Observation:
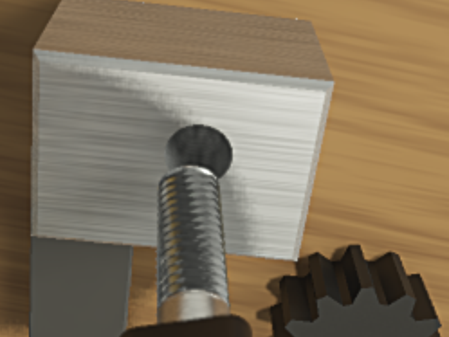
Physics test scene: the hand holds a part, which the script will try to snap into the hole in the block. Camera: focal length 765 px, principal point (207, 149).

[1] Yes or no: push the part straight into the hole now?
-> No. Swing the part's tail end 3 degrees to the left and 14 degrees toward the viewer, pivoting on its leading end. Move the part 1.7 mm to the right and 3.0 mm toward the viewer. Then slide it straight in.
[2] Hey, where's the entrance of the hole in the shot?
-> (198, 155)
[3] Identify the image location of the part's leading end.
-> (188, 187)
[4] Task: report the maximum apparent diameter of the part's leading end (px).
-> 61 px
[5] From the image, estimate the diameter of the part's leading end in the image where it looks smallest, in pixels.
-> 44 px
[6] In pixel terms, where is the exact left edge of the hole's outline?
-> (164, 154)
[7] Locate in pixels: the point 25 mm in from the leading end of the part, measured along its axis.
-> (192, 294)
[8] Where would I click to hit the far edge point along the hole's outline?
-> (197, 184)
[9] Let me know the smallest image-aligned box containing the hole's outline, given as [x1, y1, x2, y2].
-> [164, 124, 232, 185]
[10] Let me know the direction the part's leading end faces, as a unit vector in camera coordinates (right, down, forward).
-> [-0.05, -0.66, 0.75]
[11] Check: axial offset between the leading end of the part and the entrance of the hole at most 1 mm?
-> No
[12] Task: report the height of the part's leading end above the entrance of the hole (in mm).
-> 7.5 mm
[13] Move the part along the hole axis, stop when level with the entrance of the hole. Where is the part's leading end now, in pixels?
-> (189, 168)
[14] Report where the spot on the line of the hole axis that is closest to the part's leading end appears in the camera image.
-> (198, 174)
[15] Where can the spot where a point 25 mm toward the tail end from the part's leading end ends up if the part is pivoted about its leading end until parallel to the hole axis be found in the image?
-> (185, 267)
